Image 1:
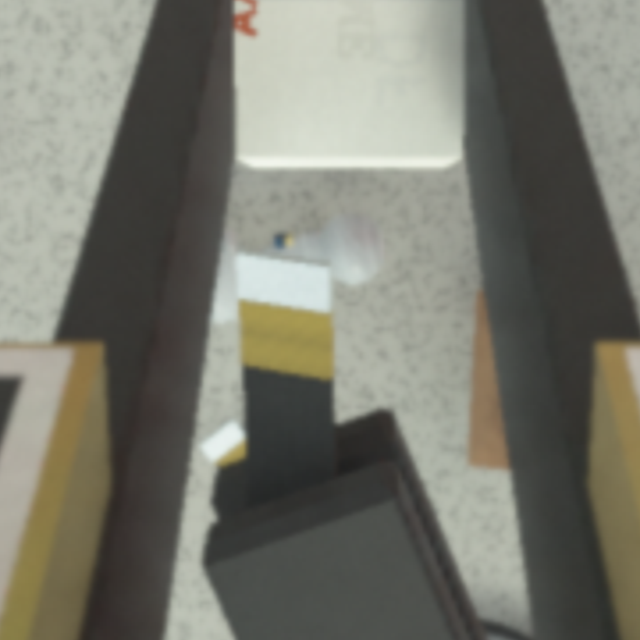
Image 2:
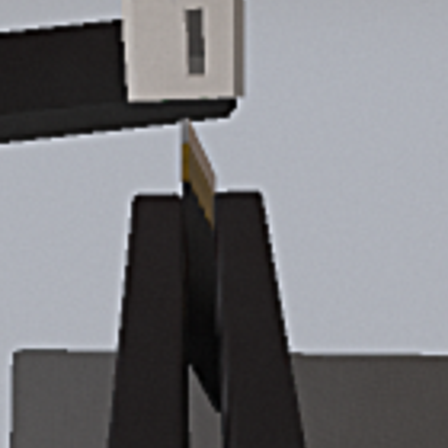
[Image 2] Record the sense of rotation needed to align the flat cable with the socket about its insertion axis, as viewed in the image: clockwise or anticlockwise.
clockwise

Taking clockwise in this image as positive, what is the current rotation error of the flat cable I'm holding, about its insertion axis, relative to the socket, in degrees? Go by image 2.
-19°

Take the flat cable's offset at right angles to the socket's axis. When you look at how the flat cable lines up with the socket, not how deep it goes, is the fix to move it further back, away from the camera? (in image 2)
No

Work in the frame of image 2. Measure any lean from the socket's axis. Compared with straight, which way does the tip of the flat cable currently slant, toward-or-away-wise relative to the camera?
Away from the camera

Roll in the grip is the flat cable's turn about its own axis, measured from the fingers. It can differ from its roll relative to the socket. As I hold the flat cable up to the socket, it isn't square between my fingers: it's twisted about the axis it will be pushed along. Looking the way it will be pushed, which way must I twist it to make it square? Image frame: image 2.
Clockwise
